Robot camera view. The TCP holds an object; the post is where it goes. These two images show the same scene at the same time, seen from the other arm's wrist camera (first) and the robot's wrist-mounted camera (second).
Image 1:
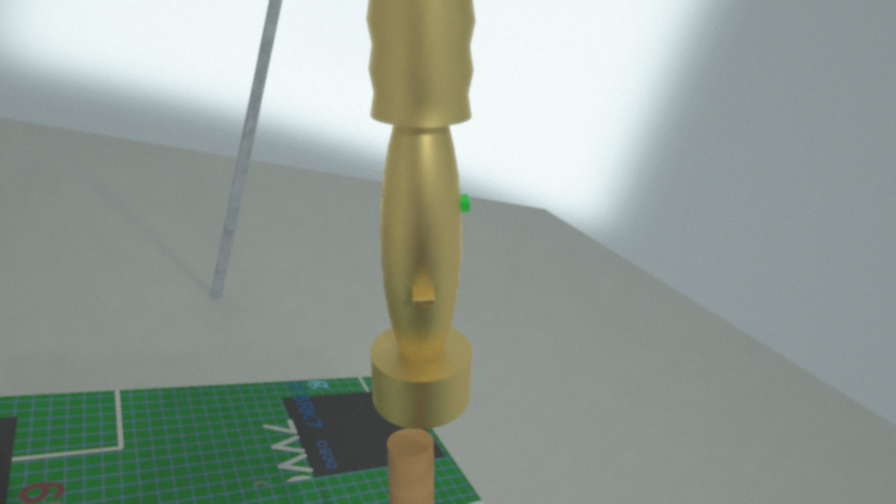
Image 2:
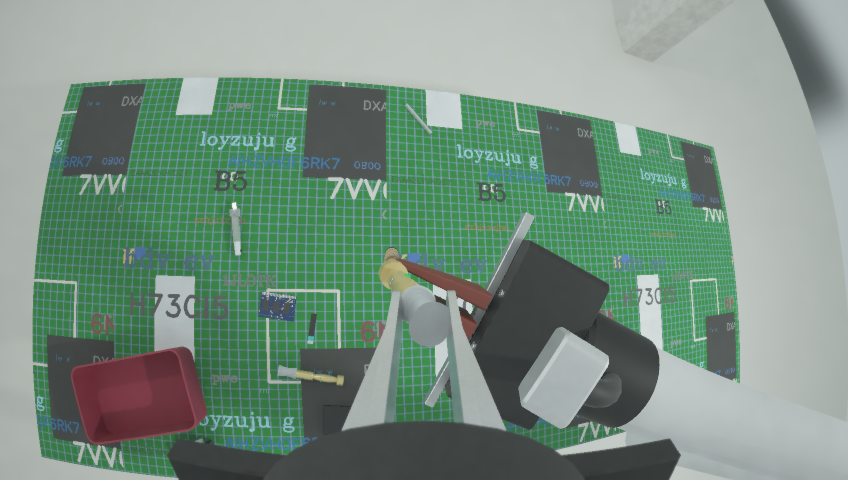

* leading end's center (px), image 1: (421, 395)
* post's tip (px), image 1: (410, 441)
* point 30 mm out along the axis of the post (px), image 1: (405, 244)
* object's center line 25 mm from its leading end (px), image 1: (421, 237)
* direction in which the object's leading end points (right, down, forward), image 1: [-0.02, 0.90, 0.44]
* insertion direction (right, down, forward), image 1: [0.00, 0.95, 0.30]
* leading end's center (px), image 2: (391, 272)
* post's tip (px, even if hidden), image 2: (392, 274)
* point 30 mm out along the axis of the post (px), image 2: (392, 283)
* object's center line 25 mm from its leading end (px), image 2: (399, 283)
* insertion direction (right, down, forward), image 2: [-0.08, -0.05, 1.00]
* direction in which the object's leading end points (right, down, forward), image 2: [-0.22, -0.12, 0.97]
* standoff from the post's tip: 7 mm
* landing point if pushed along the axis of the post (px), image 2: (391, 271)
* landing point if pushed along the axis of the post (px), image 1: (422, 437)
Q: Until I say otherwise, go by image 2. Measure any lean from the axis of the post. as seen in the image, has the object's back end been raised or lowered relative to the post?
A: it's been lowered.
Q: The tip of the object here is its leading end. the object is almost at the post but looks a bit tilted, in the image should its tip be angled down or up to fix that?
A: its tip should be angled down.
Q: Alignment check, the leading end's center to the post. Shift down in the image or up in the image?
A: down
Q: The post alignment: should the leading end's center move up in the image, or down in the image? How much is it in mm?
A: 2 mm down
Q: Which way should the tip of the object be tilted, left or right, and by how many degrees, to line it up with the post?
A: Right, 8 degrees
